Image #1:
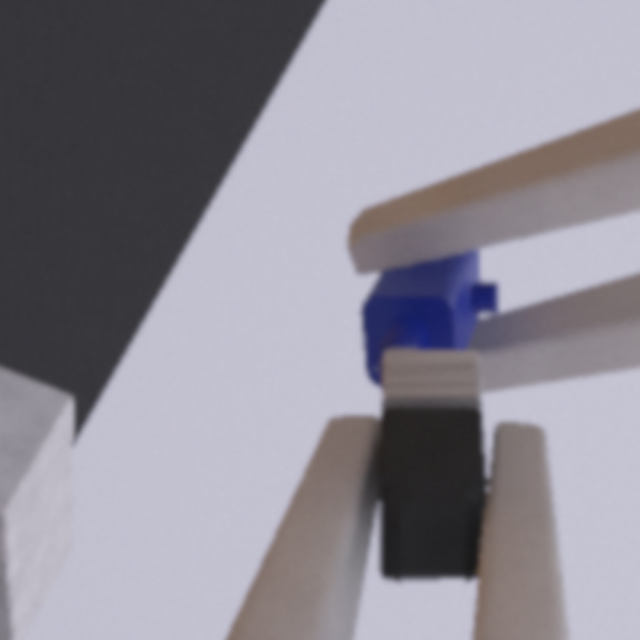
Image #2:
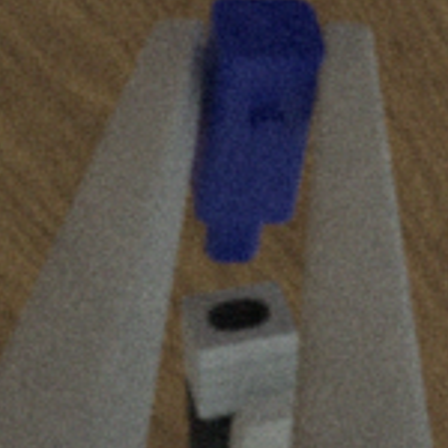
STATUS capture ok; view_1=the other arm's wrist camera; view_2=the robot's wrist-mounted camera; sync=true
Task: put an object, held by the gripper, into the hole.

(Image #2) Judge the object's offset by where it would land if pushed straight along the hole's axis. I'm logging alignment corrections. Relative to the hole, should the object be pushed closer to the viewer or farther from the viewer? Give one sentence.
It should be pushed closer to the viewer.

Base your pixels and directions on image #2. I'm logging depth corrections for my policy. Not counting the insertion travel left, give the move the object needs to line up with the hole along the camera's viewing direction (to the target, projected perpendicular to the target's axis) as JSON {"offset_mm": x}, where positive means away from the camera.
{"offset_mm": -3}

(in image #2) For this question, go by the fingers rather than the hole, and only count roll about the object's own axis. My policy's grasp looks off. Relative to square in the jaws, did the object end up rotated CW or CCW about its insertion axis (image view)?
CCW

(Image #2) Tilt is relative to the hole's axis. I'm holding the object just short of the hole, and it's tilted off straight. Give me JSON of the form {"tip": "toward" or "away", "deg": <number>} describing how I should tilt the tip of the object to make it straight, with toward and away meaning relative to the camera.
{"tip": "toward", "deg": 7.6}

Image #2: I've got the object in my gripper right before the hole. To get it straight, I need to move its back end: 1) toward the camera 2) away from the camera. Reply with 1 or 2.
2

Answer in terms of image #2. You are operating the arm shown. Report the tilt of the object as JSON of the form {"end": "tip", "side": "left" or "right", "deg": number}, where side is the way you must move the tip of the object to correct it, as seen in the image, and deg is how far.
{"end": "tip", "side": "right", "deg": 8.1}

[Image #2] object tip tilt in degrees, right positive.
-8.1

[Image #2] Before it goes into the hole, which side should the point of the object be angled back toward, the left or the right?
It should be angled back toward the right.
